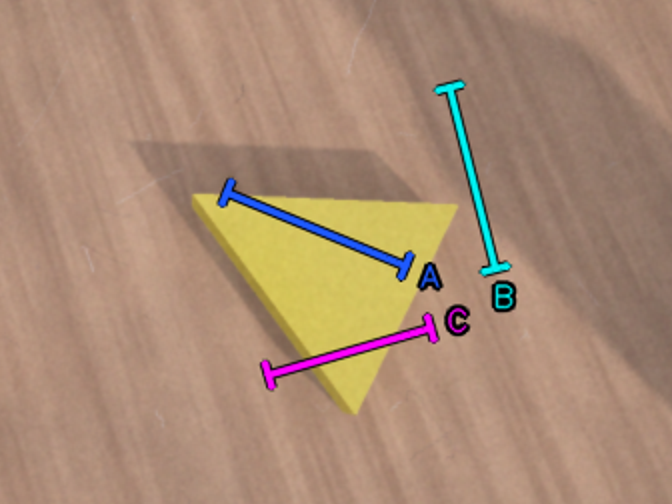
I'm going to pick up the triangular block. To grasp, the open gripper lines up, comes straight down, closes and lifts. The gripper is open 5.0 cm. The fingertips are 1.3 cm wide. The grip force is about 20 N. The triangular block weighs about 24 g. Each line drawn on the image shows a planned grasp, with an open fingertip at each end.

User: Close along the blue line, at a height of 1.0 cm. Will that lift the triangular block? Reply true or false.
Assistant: false
